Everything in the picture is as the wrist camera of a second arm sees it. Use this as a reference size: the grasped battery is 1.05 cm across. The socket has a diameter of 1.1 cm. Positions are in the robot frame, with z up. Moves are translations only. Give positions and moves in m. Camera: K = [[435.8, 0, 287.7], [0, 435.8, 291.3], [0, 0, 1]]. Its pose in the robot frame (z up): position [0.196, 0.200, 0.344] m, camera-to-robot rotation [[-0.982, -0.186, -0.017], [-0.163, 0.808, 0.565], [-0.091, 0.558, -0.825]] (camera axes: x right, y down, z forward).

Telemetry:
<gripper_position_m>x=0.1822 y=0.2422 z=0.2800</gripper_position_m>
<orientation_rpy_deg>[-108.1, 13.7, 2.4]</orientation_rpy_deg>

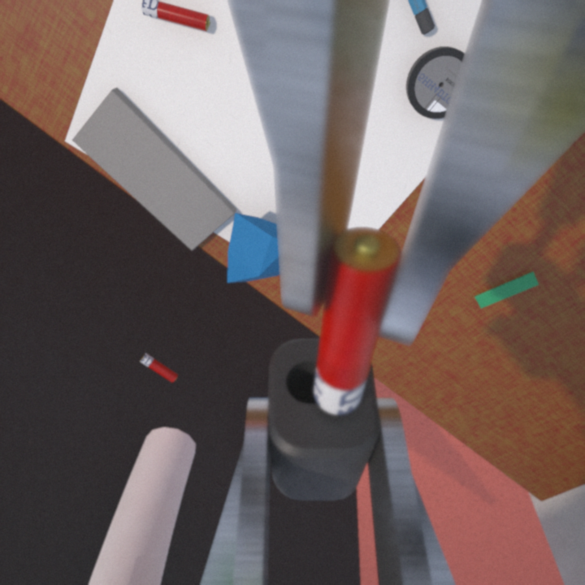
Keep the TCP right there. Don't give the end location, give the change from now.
x=0.0000 y=0.0000 z=0.0000
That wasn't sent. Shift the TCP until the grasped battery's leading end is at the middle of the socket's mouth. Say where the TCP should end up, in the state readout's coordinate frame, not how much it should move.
x=0.1884 y=0.2439 z=0.2764
